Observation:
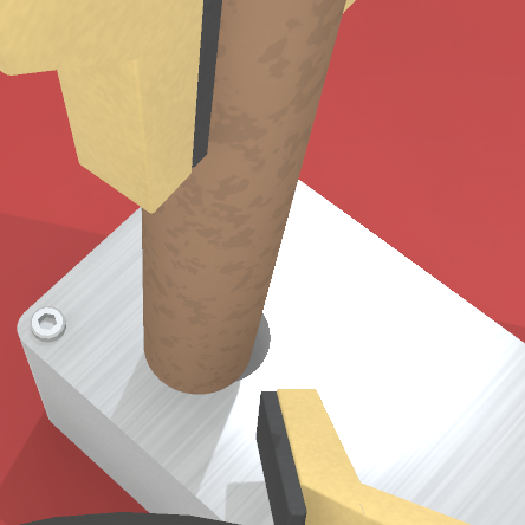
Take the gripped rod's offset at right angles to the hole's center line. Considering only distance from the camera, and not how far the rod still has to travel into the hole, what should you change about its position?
Move it farther from the camera
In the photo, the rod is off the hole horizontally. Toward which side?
The left side
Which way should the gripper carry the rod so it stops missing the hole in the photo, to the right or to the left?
It should carry it to the right.
